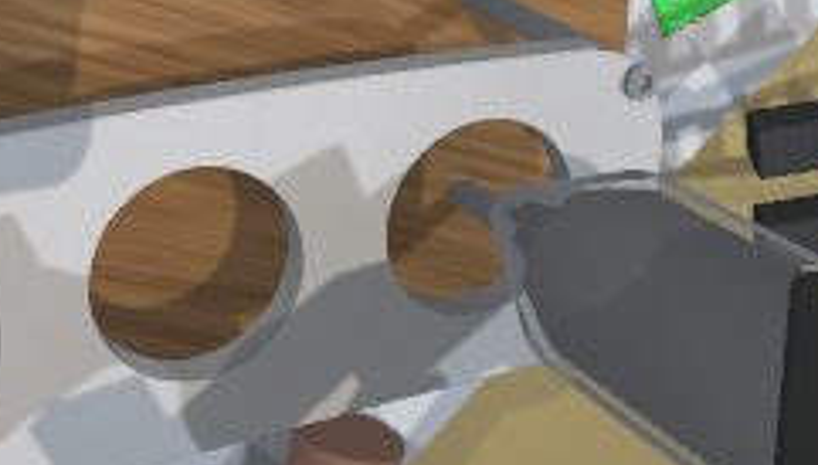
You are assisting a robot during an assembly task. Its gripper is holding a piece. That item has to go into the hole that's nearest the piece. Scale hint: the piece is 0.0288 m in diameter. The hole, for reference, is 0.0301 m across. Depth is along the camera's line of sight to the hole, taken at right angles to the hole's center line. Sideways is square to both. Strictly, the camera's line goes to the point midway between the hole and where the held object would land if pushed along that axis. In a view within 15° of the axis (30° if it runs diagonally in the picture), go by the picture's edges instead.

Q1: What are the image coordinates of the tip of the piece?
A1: (512, 211)
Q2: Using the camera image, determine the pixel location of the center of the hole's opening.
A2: (482, 219)
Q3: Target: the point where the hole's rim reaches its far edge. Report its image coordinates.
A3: (546, 269)
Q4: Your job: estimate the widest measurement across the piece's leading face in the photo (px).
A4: 51 px
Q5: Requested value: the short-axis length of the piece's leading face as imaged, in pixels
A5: 40 px
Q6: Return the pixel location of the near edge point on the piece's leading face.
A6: (496, 198)
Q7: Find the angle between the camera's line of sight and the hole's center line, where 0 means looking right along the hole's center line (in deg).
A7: 35 deg
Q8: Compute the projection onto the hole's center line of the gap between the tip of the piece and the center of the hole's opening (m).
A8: 0.002 m
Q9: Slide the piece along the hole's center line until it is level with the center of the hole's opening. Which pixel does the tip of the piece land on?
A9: (504, 205)
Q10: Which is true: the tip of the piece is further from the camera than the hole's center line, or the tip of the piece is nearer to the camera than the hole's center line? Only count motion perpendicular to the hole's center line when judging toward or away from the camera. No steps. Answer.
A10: further
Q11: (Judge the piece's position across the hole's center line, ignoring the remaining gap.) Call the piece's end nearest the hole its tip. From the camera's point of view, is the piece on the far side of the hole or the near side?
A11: The far side
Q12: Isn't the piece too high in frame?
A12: Yes
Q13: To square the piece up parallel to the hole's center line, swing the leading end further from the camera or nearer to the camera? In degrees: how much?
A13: further, 1 deg
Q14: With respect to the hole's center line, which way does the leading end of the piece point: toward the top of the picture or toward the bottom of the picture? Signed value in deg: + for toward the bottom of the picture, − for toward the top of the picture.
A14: 3
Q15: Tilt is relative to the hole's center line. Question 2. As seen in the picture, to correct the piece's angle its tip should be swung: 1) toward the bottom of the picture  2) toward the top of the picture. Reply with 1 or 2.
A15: 2
